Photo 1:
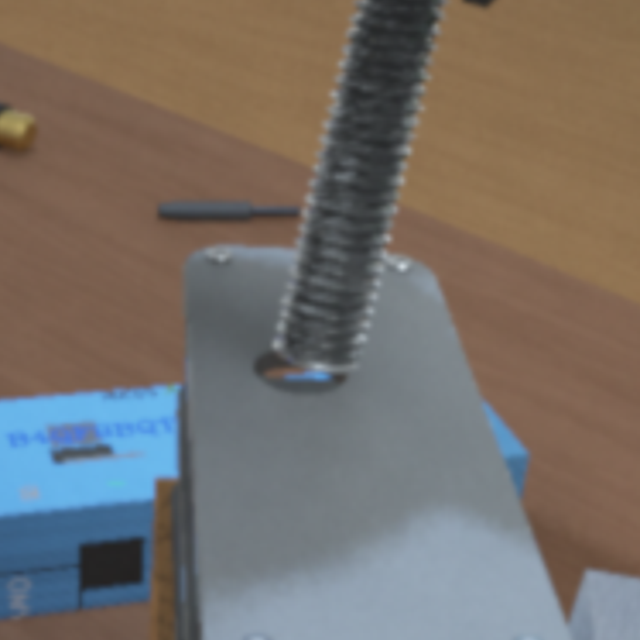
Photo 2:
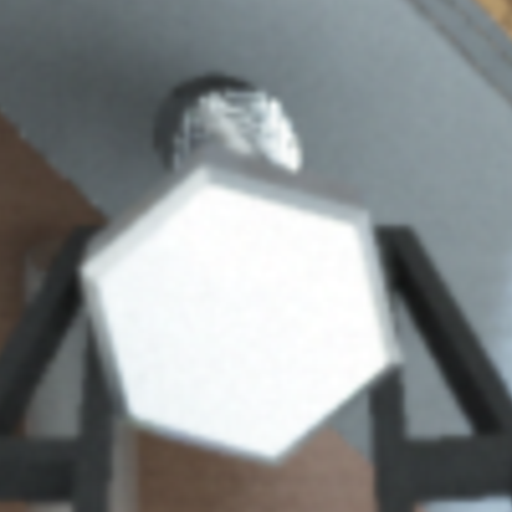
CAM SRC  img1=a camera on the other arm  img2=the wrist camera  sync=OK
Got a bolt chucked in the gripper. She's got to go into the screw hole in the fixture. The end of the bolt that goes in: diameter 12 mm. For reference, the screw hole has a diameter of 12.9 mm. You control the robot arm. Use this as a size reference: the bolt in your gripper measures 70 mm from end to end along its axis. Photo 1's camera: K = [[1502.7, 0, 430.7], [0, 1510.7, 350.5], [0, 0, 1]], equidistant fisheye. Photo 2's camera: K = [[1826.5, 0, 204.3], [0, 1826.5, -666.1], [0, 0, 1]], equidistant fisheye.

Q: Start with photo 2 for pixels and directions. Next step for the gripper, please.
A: Tilt the bolt's tail end 10.9° away from the camera, pivoting on its tip. Move the bolt 0.002 m left. Then guide it straight in.
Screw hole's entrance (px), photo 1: [300, 370]
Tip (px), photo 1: [314, 357]
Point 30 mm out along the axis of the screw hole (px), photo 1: [322, 162]
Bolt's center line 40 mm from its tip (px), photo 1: [385, 64]
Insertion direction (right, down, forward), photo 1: [-0.13, 0.88, 0.46]
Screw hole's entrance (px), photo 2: [215, 132]
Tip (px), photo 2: [236, 143]
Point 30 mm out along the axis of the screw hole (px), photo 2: [207, 248]
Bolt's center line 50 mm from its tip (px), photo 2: [239, 255]
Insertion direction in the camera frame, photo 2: [0.03, 0.08, 1.00]
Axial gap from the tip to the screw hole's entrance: 0.003 m
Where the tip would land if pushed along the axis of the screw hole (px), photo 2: [236, 133]
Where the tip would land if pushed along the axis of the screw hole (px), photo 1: [312, 376]
